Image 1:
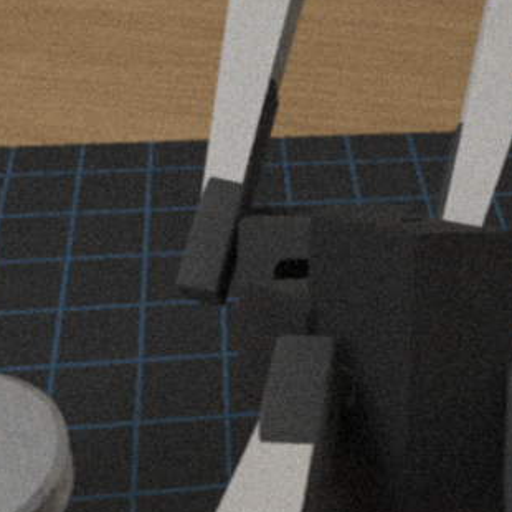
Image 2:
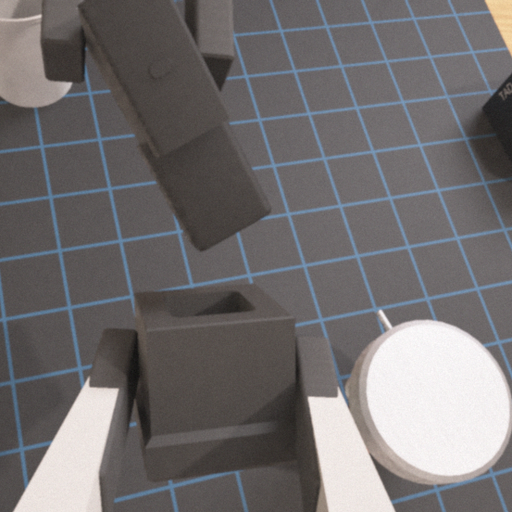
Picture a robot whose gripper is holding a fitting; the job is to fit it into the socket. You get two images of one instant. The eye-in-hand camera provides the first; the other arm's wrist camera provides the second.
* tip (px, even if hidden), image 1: [290, 334]
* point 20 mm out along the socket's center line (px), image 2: [204, 209]
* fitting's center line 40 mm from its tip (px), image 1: [426, 394]
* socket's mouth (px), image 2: [207, 303]
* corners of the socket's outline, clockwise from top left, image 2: [161, 296], [237, 290], [258, 310], [172, 318]
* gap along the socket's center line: 15.8 mm
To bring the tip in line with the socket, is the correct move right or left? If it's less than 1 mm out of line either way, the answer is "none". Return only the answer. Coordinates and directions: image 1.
right
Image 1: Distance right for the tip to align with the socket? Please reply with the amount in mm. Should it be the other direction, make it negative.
+5.5
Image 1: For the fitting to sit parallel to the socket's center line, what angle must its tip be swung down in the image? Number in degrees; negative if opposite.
+2
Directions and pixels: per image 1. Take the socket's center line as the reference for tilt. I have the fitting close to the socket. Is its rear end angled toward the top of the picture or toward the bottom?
Bottom
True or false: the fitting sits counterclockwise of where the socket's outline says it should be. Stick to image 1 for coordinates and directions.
False.
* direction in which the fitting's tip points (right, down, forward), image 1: [-0.52, -0.08, 0.85]
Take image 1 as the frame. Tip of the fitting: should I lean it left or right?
Right.
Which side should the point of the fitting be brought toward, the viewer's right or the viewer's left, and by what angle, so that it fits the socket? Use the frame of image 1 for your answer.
The viewer's right, 26°
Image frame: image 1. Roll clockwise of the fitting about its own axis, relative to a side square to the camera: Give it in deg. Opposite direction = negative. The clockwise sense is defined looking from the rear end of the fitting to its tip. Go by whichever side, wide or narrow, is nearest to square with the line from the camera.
-25
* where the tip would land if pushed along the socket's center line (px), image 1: [293, 318]
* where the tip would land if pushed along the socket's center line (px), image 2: [231, 299]
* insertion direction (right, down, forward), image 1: [-0.09, -0.05, 0.99]
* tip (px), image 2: [229, 227]
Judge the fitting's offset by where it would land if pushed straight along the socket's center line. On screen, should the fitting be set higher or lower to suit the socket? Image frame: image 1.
higher
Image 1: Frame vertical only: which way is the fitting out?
Toward the bottom
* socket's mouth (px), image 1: [326, 311]
